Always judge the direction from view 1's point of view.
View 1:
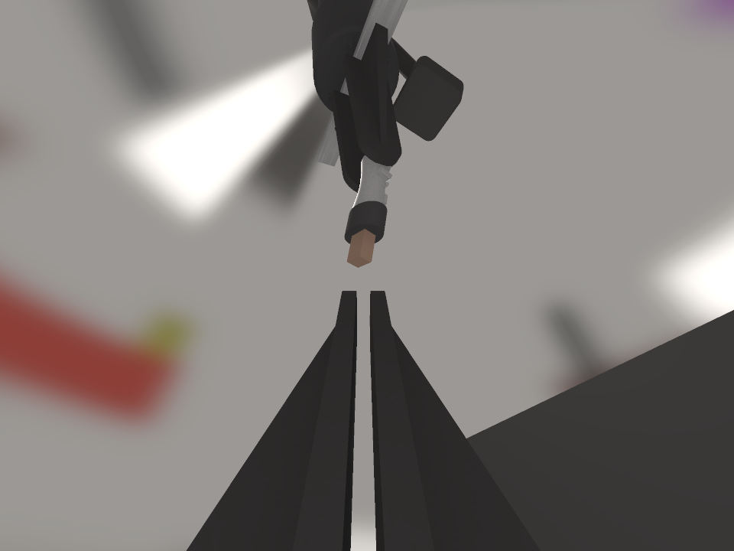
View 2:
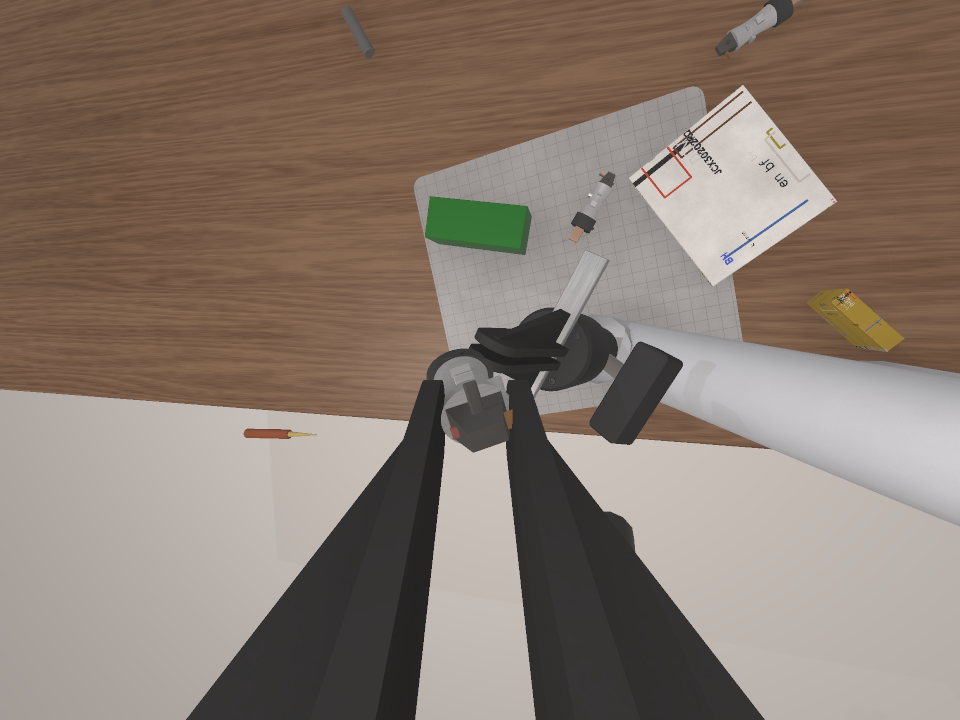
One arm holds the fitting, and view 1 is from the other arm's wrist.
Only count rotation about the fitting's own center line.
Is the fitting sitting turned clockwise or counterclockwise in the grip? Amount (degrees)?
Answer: clockwise, 17 deg
